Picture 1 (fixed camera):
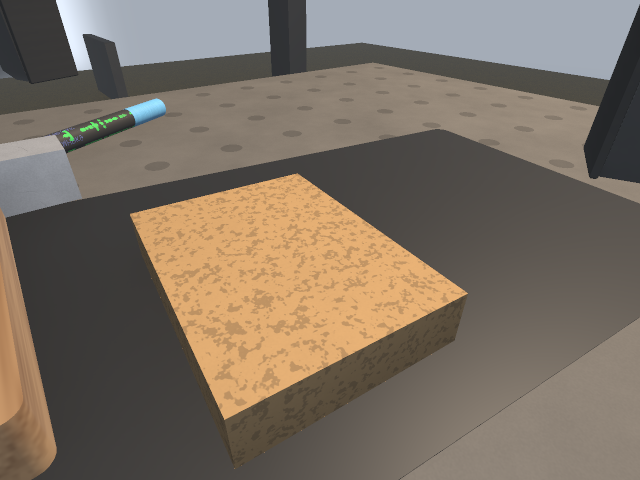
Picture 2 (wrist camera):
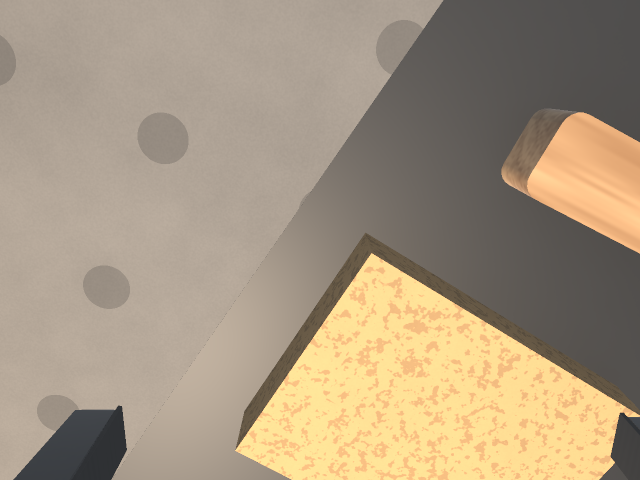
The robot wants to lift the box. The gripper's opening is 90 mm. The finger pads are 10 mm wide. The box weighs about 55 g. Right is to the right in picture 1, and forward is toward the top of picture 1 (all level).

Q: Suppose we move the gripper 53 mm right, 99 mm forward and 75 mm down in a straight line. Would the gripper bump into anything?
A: Yes.
